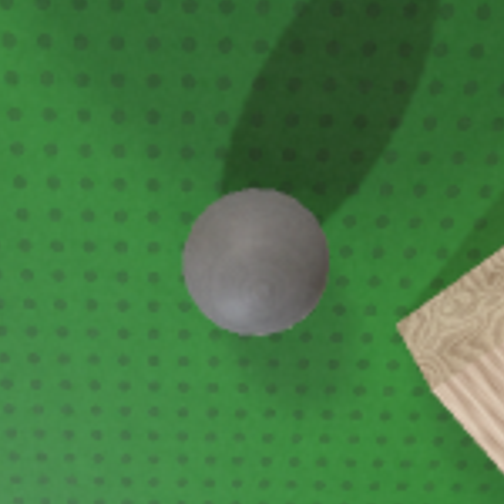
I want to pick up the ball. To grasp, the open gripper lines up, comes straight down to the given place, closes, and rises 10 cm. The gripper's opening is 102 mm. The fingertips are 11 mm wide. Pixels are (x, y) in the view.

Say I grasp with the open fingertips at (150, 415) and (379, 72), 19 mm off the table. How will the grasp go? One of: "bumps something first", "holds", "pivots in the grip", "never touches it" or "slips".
holds
